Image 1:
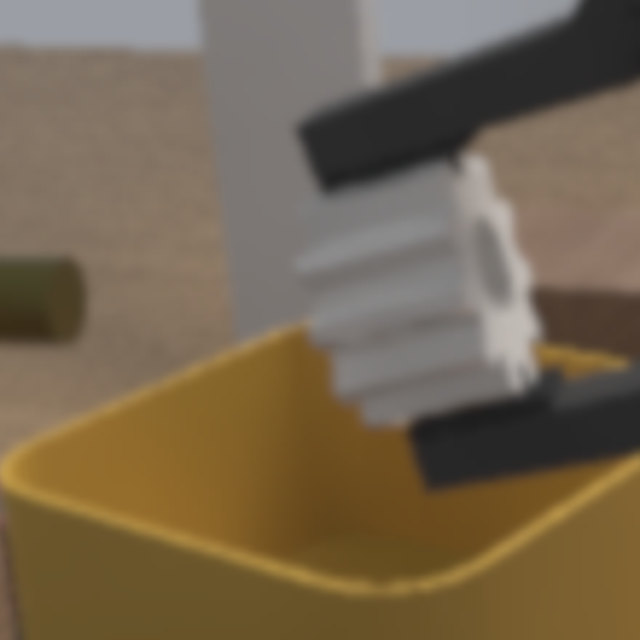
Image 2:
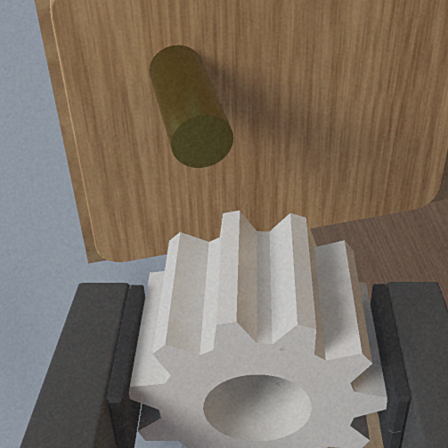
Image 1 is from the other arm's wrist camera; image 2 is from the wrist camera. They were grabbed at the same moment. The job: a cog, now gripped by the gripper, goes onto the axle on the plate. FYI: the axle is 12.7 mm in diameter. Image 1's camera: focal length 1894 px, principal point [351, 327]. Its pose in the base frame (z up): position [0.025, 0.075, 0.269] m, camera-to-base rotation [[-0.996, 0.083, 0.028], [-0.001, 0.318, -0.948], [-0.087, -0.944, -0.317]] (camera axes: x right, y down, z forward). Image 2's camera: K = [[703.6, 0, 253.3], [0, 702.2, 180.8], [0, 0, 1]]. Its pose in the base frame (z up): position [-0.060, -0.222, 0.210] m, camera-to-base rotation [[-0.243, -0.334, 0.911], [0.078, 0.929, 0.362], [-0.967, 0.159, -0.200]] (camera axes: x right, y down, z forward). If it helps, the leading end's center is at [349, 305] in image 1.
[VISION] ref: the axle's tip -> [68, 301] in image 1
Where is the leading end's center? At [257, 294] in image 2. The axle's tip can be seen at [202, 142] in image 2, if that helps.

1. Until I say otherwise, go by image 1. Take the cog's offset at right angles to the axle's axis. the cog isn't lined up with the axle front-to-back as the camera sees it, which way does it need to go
back, away from the camera
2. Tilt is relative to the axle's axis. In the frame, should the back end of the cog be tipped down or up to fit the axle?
down
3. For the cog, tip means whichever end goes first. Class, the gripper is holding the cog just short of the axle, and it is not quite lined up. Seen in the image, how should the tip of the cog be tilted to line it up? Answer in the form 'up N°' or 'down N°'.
up 15°
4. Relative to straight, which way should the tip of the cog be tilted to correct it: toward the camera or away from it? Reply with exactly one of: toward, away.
toward
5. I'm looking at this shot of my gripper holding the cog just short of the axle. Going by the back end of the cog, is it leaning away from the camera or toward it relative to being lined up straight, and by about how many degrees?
Toward the camera, 3°
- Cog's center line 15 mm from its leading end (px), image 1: [453, 278]
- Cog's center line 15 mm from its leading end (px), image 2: [257, 373]
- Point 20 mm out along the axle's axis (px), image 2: [225, 203]
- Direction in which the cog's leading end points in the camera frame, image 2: [0.00, -0.59, 0.81]
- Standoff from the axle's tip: 41.8 mm
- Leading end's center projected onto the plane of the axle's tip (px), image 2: [202, 144]
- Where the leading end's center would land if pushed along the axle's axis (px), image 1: [66, 302]
